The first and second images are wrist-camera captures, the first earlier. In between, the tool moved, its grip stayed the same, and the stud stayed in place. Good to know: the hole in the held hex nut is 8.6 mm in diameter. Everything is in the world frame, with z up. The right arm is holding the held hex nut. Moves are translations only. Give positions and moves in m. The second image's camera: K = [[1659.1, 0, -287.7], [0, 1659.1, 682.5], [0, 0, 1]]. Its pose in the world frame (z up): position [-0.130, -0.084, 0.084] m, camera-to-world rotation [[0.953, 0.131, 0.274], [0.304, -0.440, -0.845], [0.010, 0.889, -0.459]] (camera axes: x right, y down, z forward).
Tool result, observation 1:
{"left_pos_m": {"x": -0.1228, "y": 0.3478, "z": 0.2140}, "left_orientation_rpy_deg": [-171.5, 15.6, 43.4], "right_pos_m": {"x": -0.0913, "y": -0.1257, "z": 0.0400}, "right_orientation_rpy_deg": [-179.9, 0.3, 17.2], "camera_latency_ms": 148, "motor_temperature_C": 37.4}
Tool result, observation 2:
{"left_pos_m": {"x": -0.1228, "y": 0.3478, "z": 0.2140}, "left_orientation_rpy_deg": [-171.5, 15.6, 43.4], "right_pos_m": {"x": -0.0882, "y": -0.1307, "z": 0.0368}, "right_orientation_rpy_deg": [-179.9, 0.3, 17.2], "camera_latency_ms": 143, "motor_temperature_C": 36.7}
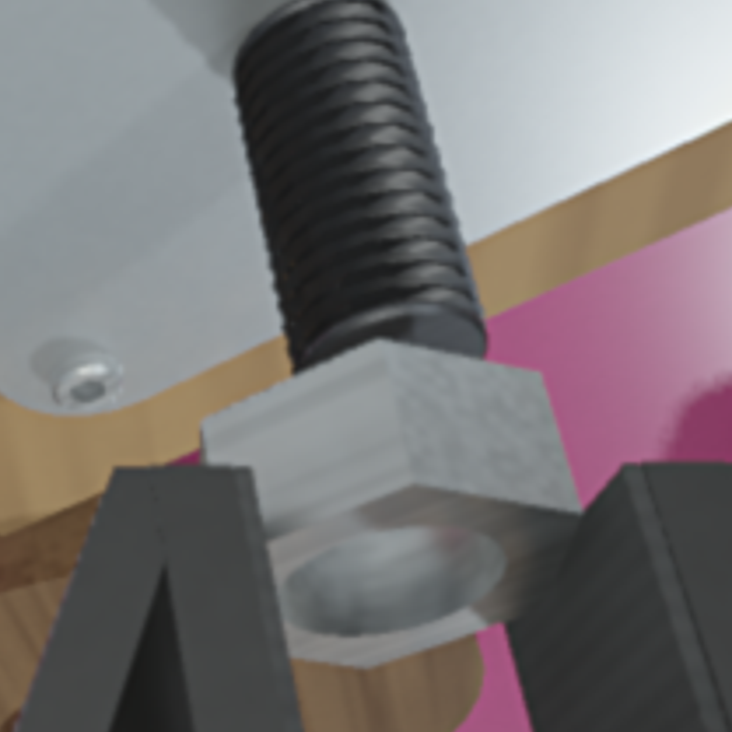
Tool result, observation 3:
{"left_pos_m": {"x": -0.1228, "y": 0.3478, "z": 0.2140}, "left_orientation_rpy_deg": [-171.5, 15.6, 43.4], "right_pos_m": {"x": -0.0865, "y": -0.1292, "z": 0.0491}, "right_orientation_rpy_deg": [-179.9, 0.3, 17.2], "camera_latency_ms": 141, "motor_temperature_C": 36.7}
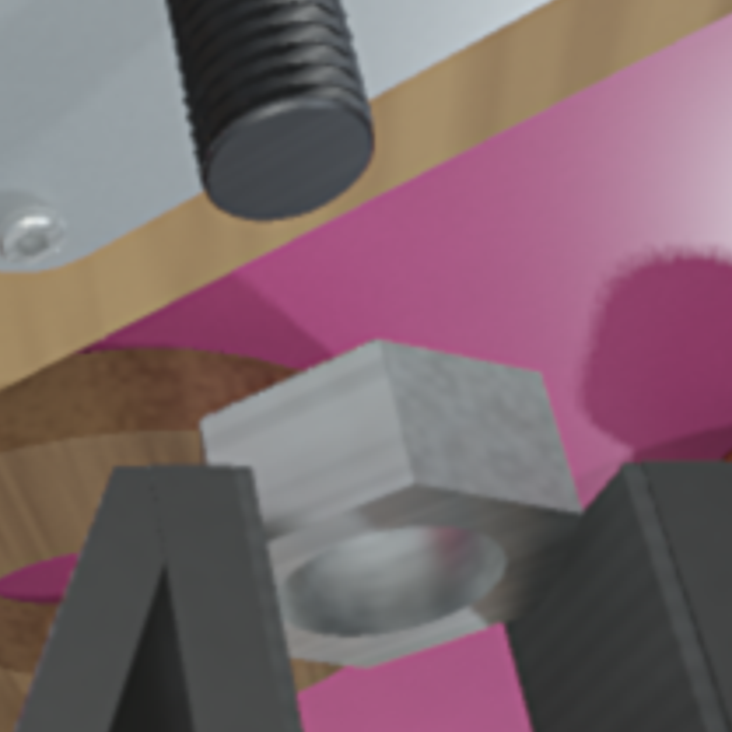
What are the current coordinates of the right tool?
{"x": -0.0865, "y": -0.1292, "z": 0.0491}

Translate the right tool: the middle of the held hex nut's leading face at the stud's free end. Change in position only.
{"x": 0.0000, "y": -0.0002, "z": -0.0157}
